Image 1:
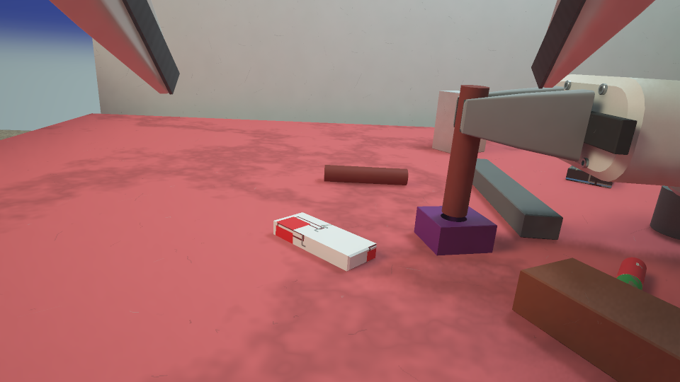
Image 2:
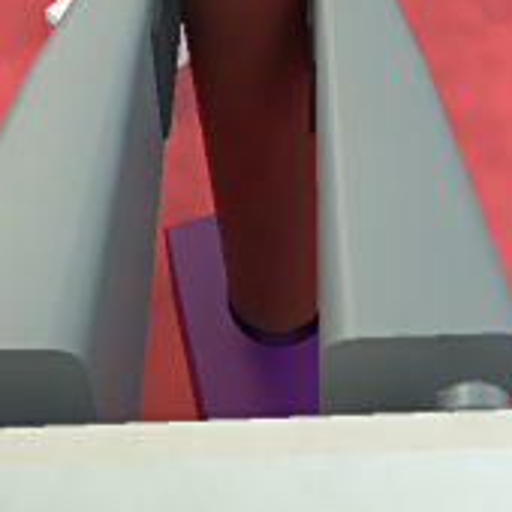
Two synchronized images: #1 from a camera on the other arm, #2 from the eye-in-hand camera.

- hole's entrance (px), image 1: [453, 217]
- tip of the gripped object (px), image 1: [454, 212]
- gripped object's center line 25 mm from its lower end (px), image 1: [461, 168]
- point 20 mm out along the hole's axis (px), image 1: [459, 182]
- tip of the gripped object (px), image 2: [281, 278]
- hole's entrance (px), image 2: [281, 291]
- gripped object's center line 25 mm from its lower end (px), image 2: [264, 154]
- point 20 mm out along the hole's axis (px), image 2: [277, 196]
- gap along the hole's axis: 3 mm
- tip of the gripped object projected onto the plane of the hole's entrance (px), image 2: [281, 291]
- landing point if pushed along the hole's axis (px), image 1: [453, 217]
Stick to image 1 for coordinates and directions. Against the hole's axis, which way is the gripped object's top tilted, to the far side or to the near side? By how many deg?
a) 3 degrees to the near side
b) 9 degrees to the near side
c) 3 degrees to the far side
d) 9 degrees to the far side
a
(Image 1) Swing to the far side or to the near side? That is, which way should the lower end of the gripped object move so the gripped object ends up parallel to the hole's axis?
near side
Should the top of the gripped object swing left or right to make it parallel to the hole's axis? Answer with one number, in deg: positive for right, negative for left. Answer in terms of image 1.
-1
